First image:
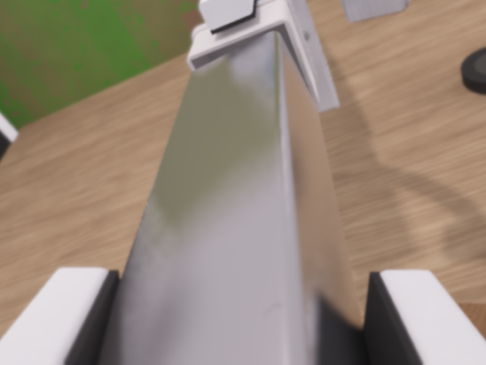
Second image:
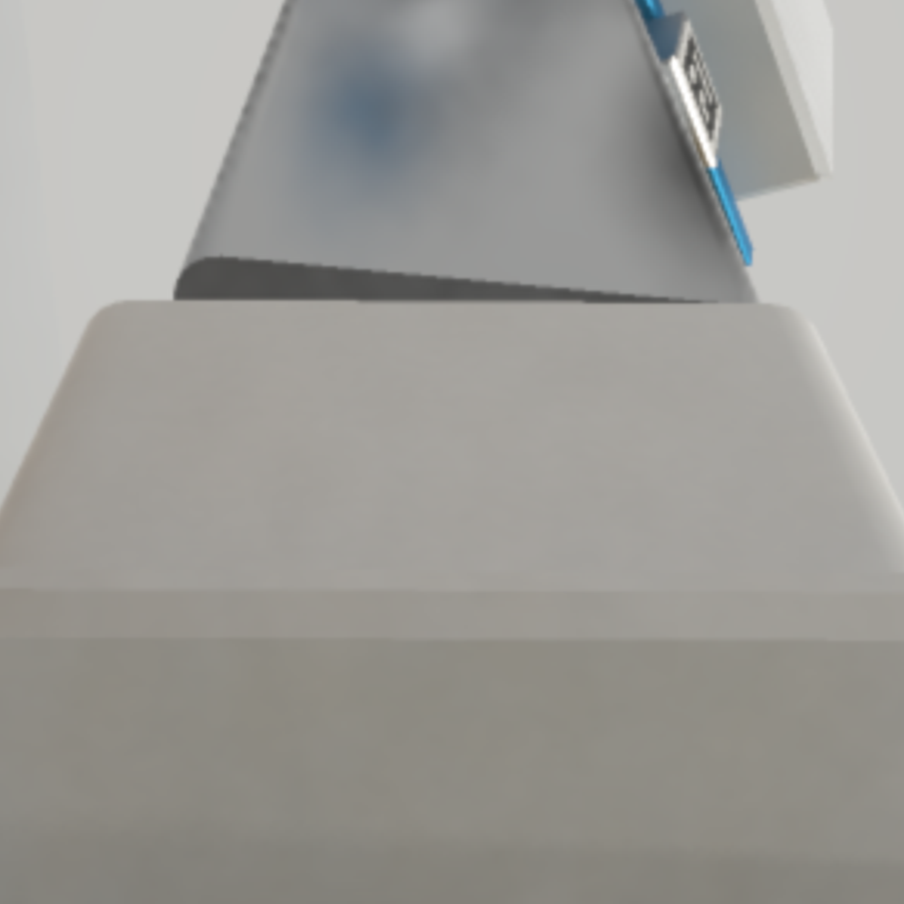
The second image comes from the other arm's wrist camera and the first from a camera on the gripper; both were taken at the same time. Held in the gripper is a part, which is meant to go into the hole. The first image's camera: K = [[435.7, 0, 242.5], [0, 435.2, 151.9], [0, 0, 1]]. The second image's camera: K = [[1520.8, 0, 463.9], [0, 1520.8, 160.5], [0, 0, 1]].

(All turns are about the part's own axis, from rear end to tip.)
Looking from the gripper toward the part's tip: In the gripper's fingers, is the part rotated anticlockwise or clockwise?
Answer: anticlockwise

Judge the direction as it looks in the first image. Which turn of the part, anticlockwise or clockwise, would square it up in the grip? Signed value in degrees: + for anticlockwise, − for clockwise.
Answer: -29
